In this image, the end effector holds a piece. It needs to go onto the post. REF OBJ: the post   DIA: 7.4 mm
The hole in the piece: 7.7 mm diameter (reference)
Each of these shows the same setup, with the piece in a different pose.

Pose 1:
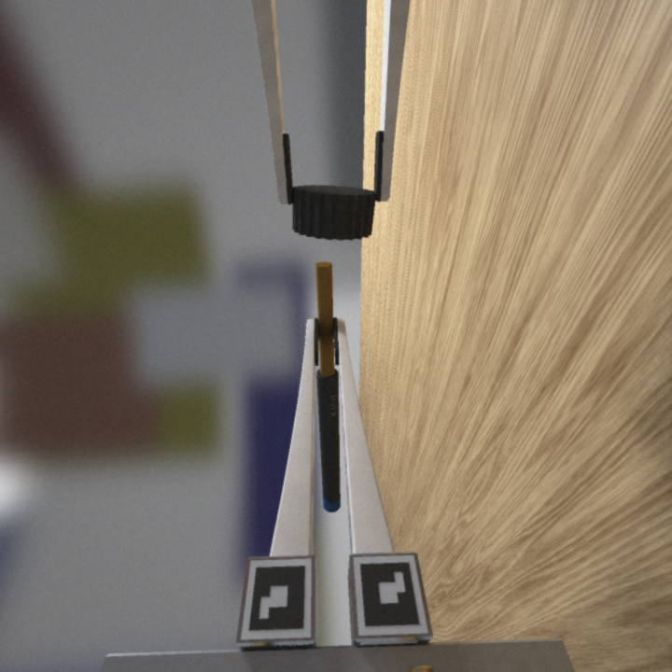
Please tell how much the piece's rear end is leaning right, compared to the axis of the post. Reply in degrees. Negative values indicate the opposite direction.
4.5
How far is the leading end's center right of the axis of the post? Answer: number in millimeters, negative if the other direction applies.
4
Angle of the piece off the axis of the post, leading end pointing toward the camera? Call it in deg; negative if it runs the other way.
0.0
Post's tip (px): (323,264)
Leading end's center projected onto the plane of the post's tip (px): (333,264)
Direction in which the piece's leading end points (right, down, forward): [-0.05, 0.87, 0.49]

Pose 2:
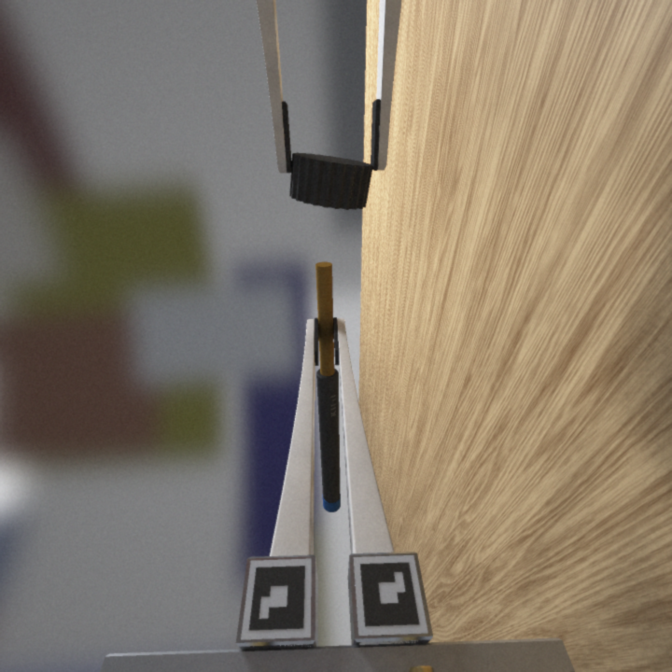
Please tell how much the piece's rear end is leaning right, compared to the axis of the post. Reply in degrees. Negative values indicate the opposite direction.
8.9
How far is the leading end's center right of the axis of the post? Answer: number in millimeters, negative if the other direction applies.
3
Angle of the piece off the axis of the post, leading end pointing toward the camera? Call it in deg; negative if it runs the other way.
-2.4
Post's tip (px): (323,264)
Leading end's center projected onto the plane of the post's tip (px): (329,257)
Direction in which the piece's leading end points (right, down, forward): [-0.13, 0.84, 0.52]

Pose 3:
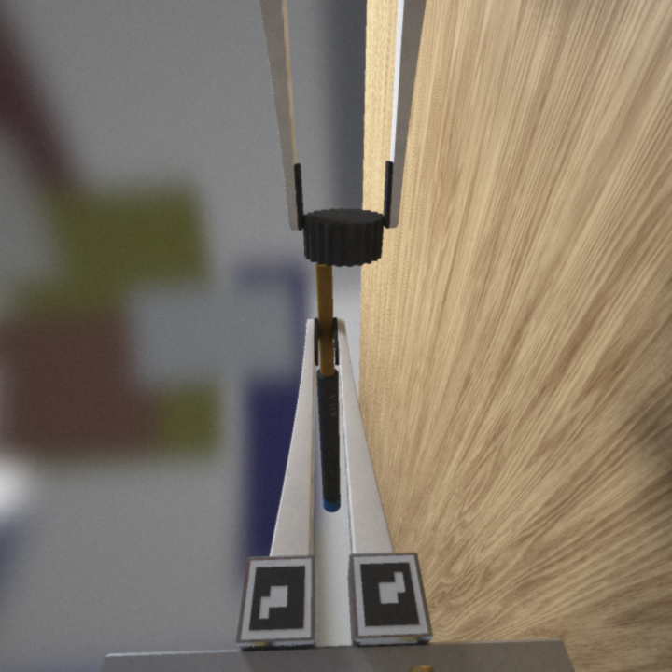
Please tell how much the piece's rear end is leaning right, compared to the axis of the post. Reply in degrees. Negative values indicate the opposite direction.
0.9
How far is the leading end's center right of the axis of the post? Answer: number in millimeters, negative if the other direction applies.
8
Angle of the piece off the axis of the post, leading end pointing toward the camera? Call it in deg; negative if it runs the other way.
-1.6
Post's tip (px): (323,264)
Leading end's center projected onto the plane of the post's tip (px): (343,264)
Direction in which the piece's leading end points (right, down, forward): [0.01, 0.86, 0.52]

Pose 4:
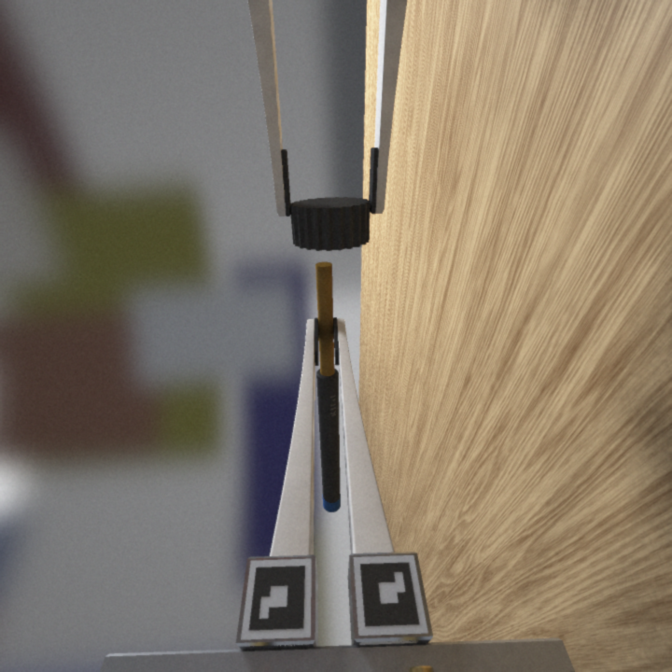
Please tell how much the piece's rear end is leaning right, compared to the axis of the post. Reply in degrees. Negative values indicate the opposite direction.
-0.7
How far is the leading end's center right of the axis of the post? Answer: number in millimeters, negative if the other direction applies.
4
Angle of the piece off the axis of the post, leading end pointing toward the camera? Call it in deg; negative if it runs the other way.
0.3
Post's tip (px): (323,264)
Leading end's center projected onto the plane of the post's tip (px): (331,262)
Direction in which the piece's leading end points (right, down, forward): [0.04, 0.87, 0.49]

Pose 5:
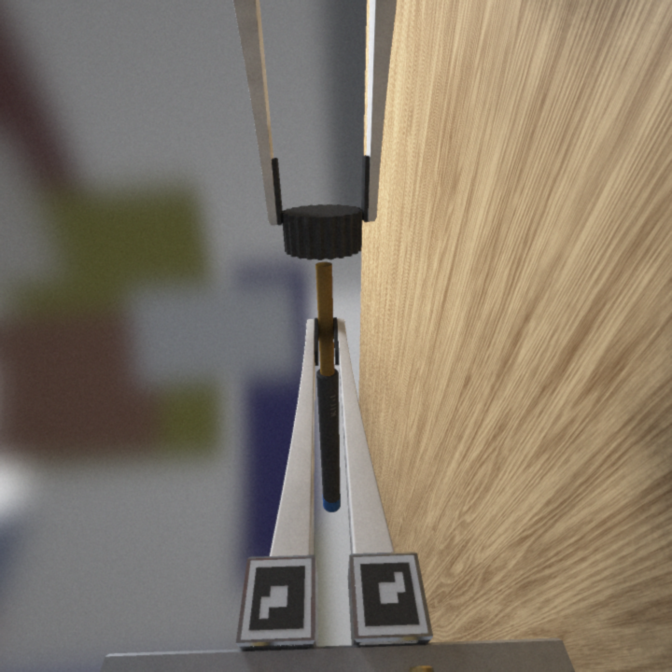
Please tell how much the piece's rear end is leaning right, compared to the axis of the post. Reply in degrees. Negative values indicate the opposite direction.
0.0
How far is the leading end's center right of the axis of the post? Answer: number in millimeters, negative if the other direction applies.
0
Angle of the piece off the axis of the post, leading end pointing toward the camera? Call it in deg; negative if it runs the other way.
0.0
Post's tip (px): (323,264)
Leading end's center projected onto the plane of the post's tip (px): (323,264)
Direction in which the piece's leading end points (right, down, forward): [0.03, 0.87, 0.49]

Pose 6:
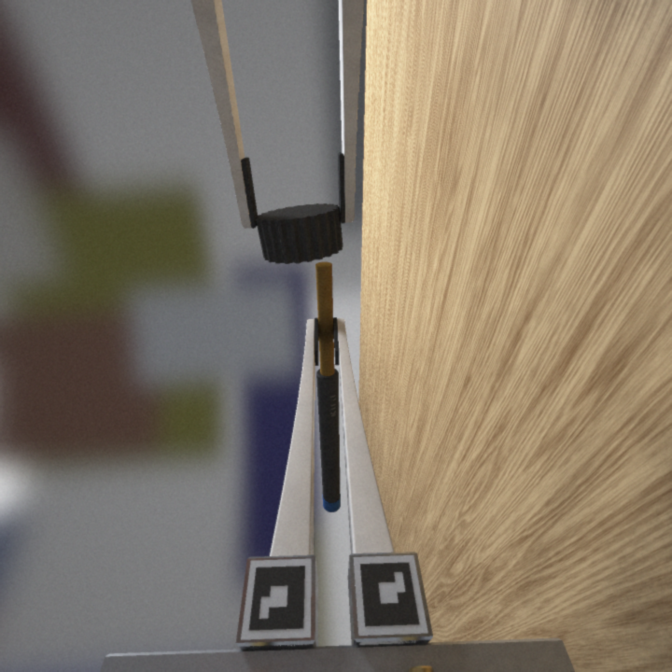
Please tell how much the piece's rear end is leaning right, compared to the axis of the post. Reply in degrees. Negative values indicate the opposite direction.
-5.0
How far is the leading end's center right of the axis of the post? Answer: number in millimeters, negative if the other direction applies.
-9
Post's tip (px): (323,264)
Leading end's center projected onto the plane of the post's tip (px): (304,269)
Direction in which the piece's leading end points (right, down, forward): [0.11, 0.87, 0.49]
